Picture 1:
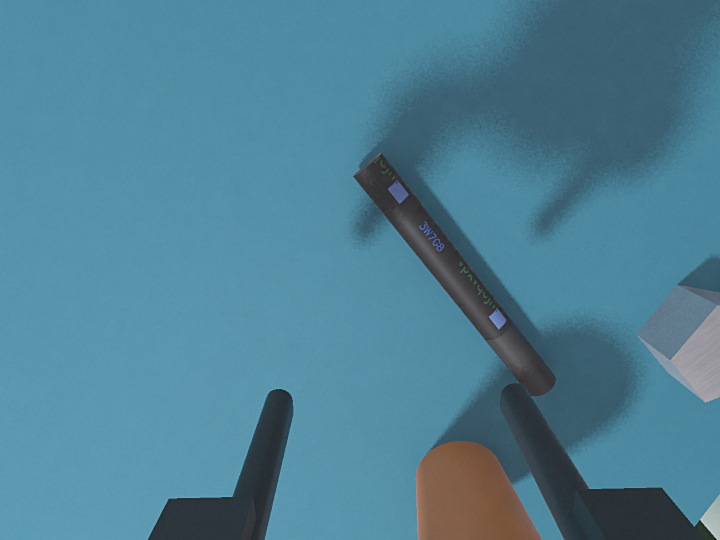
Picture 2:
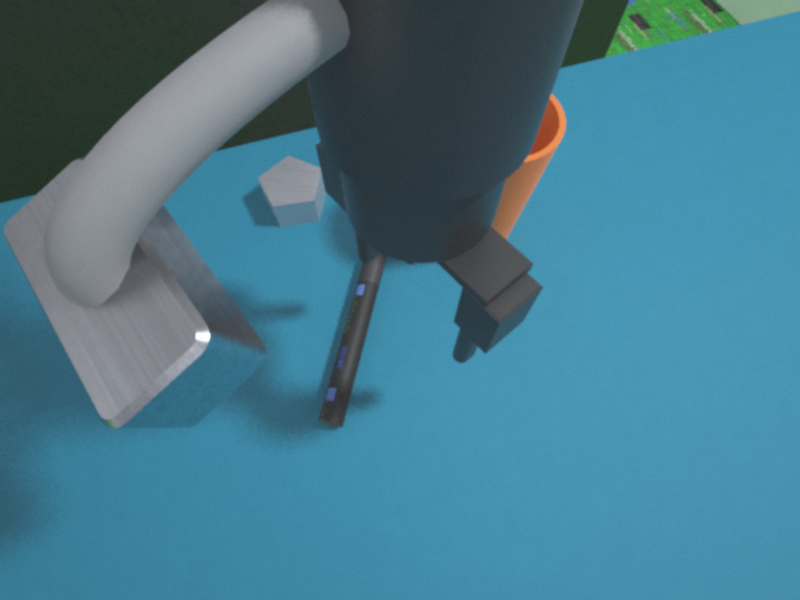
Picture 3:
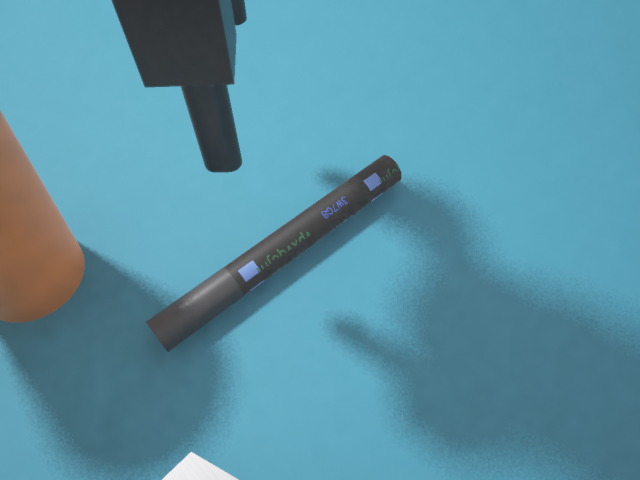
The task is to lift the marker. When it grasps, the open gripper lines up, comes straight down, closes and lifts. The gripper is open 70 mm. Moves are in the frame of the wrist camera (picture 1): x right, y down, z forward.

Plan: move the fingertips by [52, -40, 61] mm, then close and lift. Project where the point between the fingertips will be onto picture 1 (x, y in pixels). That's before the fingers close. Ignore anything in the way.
[493, 279]

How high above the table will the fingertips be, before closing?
4 mm

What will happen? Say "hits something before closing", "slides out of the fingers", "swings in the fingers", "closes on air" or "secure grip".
secure grip

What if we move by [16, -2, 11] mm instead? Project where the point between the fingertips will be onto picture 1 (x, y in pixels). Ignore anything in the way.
[437, 386]

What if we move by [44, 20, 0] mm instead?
[525, 461]

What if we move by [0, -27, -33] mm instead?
[406, 337]

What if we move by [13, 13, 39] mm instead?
[420, 405]
